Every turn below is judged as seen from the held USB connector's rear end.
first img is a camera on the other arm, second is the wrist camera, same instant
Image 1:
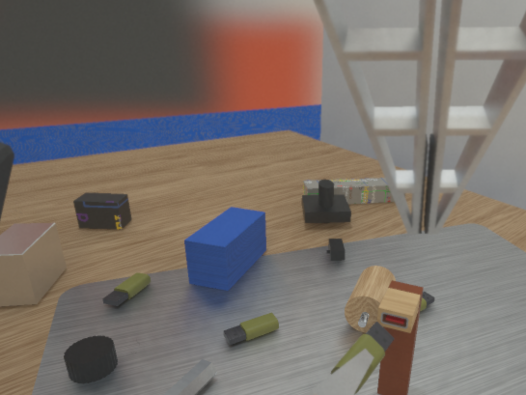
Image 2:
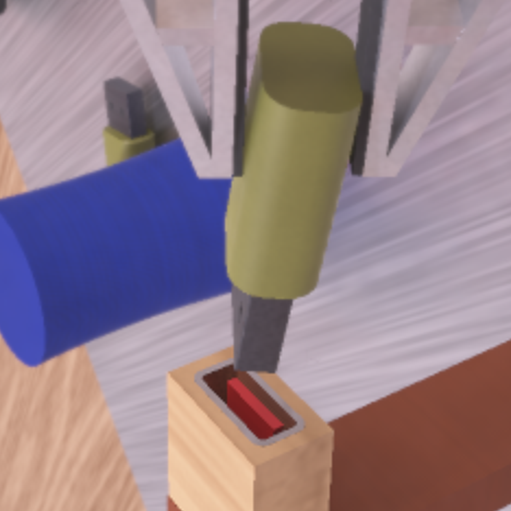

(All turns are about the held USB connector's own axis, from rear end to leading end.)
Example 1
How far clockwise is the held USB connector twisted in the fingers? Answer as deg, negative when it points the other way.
1
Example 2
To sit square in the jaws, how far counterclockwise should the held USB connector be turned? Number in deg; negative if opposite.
1
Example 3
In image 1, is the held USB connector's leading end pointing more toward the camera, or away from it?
away
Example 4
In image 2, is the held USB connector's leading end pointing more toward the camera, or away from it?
away
